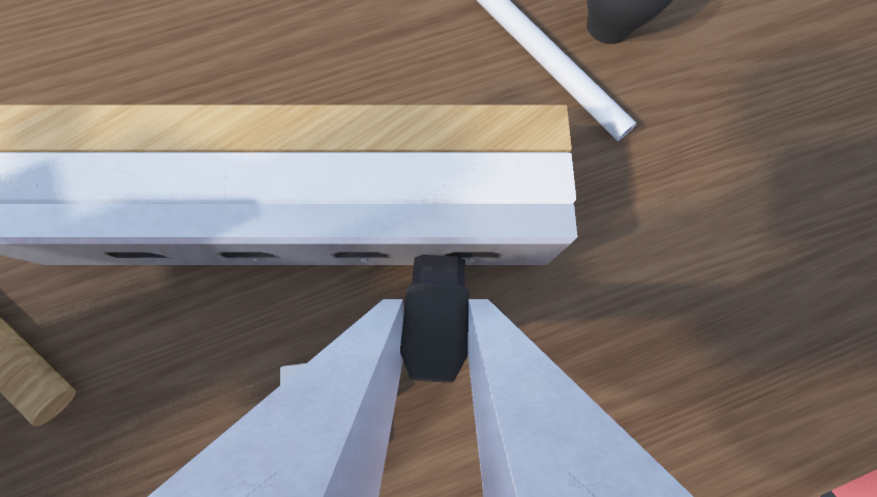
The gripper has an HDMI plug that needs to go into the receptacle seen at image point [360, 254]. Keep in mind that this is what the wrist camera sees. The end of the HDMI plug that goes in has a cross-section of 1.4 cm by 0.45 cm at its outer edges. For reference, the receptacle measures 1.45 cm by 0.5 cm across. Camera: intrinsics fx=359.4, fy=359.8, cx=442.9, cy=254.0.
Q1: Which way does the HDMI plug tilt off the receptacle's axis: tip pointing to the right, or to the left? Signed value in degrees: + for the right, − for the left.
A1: +4
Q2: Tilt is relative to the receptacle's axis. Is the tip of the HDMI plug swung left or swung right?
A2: It's swung right.
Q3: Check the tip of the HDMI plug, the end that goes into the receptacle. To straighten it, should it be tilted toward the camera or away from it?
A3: Toward the camera
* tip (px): x=439, y=258
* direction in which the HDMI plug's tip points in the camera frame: [0.05, -0.88, 0.47]
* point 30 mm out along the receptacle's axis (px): x=352, y=370
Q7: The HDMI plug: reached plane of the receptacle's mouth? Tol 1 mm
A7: yes
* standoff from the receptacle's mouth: 0.8 mm
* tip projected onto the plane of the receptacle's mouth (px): x=439, y=256
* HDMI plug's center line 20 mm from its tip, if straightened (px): x=439, y=333
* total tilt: 13 degrees
